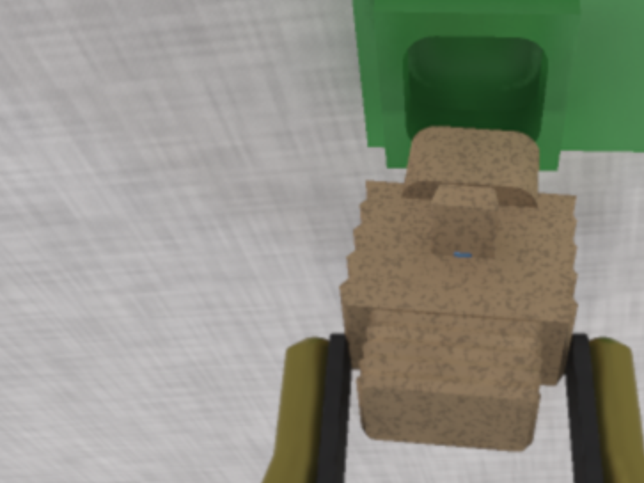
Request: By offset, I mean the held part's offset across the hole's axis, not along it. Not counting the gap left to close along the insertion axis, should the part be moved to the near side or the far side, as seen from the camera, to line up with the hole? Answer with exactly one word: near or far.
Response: near
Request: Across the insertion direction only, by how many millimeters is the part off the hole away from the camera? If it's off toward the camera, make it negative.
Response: +7.4 mm
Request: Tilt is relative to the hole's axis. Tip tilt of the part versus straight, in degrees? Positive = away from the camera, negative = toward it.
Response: +7°
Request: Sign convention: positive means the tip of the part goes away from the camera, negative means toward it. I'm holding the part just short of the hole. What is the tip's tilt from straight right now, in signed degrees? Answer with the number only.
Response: 7
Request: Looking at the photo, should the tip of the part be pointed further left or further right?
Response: It should be pointed further left.
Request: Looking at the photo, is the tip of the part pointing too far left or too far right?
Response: It's pointing too far right.
